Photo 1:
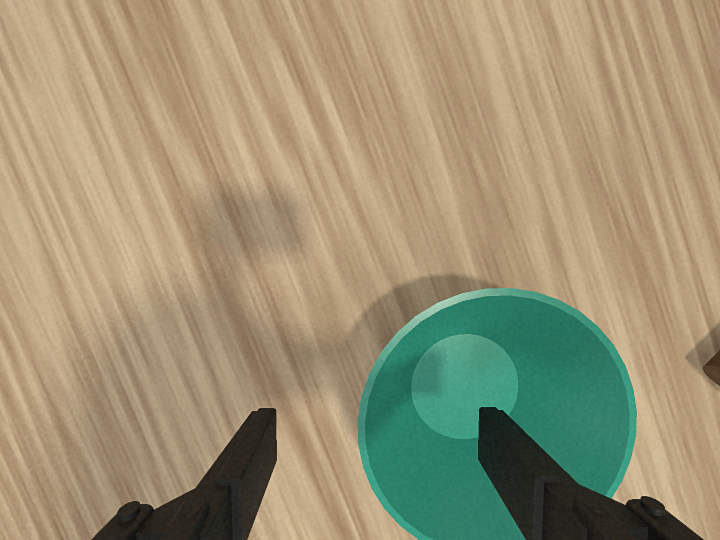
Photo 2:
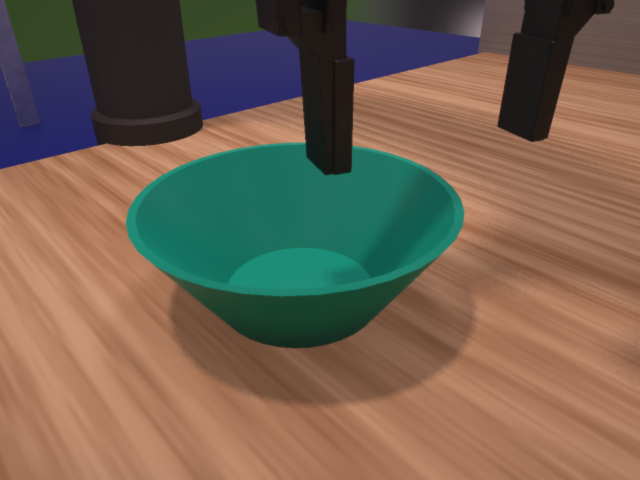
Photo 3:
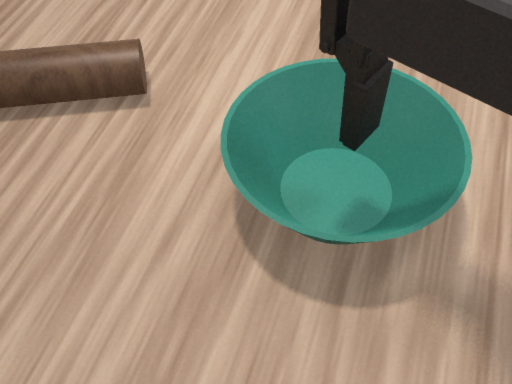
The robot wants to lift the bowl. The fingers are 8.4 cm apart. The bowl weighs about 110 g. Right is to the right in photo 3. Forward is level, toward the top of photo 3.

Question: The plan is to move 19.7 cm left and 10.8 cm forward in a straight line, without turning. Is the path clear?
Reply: Yes.
